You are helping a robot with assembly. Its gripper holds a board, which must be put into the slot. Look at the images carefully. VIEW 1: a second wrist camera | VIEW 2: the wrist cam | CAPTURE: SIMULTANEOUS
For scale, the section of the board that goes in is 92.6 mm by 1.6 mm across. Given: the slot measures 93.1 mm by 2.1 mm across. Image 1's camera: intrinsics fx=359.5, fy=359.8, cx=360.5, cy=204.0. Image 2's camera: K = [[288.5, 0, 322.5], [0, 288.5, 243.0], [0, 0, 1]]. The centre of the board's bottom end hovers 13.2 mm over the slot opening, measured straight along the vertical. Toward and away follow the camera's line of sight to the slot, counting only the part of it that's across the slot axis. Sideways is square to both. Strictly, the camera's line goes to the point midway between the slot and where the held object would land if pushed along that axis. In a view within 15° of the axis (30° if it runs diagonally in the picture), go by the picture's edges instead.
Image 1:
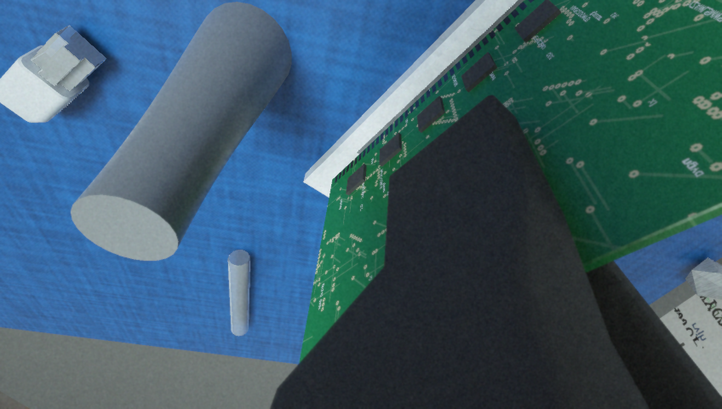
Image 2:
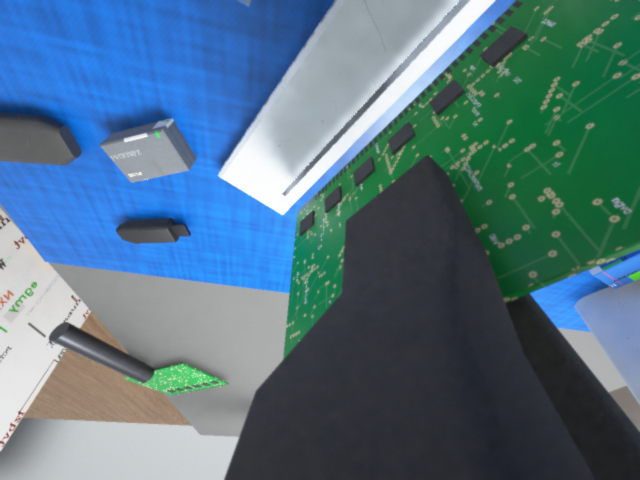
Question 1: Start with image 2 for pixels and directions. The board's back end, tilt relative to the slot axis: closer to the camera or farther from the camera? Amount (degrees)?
1° farther
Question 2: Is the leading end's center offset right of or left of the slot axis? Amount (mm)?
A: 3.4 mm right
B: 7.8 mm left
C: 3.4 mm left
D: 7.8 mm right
D
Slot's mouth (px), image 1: (462, 57)
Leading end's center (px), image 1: (440, 82)
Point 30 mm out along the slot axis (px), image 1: (483, 111)
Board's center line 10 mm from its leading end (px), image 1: (444, 100)
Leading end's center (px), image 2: (386, 128)
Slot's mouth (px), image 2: (358, 114)
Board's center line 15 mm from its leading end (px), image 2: (394, 153)
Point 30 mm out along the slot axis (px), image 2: (366, 159)
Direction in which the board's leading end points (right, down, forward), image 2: [0.00, -0.74, 0.68]
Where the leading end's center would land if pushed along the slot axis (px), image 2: (381, 111)
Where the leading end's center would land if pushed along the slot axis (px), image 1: (434, 61)
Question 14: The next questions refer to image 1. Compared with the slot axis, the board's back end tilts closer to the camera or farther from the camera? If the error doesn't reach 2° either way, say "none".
none
